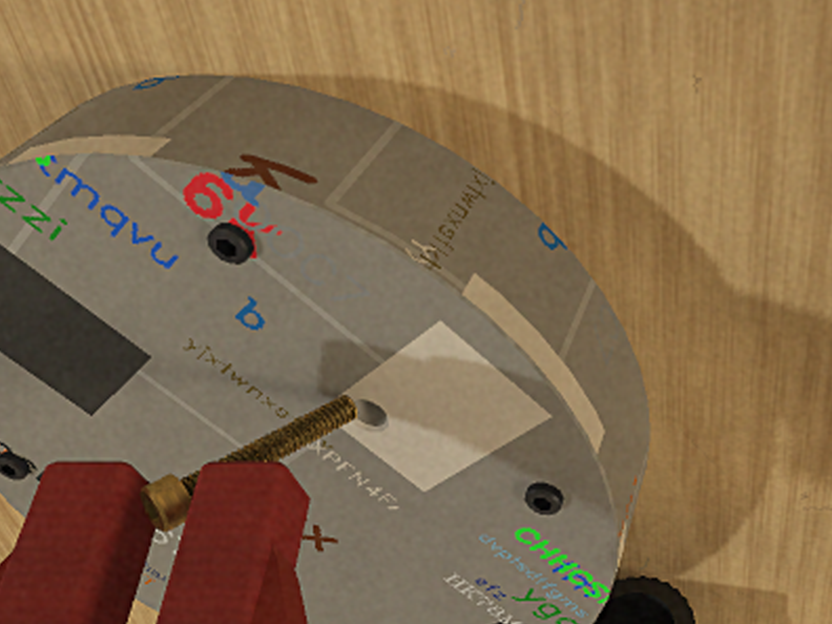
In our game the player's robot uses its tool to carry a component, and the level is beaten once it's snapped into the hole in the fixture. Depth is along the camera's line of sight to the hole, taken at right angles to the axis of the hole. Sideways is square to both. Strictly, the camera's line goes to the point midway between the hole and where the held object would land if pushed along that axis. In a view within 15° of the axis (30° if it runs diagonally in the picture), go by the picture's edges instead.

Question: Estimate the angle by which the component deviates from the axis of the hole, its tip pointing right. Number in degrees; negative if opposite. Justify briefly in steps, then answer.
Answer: Tip at (349, 406)
20 mm back along its center line: (164, 504)
If it were straight, that would be at (249, 563)
The difference has a component of 106.0 px left
At about 11.37 px/mm, that's 106.0 / 11.37 = 9.3 mm
Its rear end leans asin(9.3 / 20) = 28° that way, so its tip points right
Answer: 28
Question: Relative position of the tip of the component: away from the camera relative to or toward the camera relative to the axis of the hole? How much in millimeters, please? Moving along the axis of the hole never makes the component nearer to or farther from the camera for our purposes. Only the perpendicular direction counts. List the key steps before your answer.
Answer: Tip at (349, 406), hole at (367, 415)
Gap along the axis ≈ 0.8 mm
Pushed straight in, it lands at (353, 401)
Its miss has a component of 5.7 px toward the camera
Scale that way ≈ 5.82 px/mm
Offset = 5.7 / 5.82 = 1.0 mm
Answer: 1.0 mm toward
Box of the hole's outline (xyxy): [349, 402, 385, 429]
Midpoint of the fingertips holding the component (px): (183, 479)
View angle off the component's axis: 65 deg
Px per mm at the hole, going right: 9.5
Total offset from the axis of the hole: 2.3 mm
